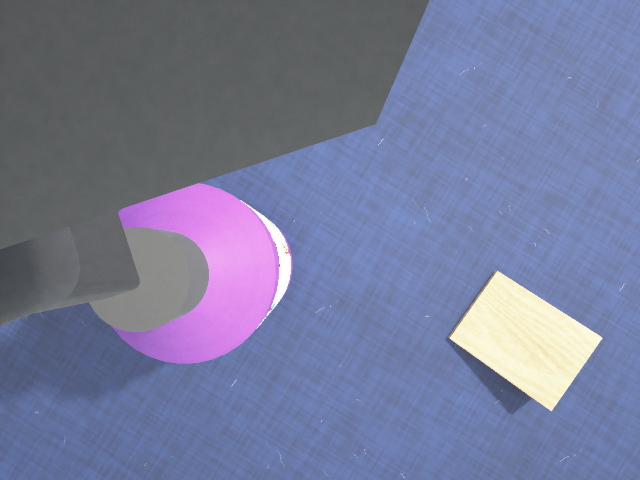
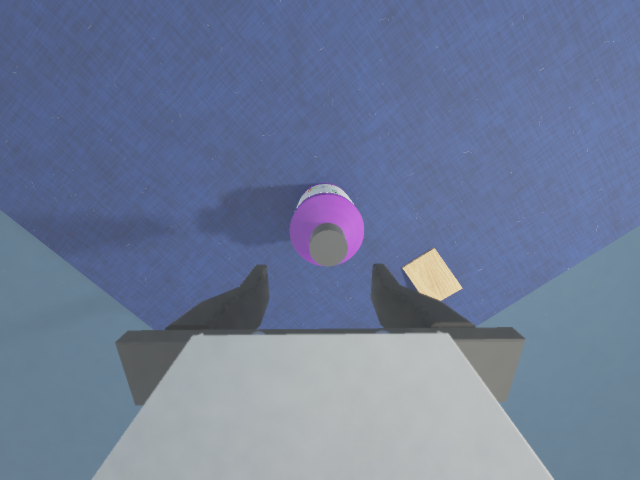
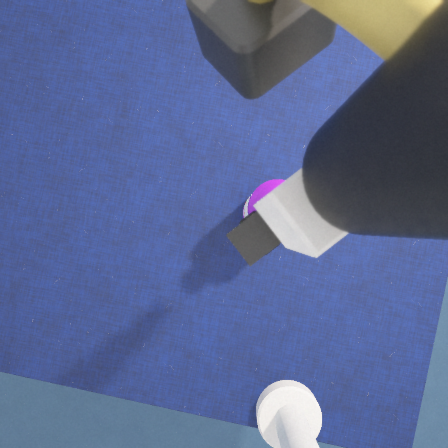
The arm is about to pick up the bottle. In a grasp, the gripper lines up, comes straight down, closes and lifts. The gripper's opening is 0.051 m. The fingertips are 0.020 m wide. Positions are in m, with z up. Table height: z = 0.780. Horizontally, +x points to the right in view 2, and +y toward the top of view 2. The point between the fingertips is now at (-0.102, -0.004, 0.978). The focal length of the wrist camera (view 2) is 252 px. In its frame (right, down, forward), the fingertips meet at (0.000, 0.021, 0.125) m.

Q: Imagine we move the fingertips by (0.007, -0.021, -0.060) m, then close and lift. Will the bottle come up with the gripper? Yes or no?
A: No

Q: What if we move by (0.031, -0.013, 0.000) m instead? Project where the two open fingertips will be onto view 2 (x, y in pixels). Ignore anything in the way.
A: (330, 305) and (430, 304)

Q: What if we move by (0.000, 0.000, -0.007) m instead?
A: (271, 276) and (368, 275)

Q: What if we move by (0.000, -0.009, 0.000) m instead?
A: (269, 298) and (370, 297)

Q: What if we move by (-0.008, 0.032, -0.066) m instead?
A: (271, 197) and (343, 197)
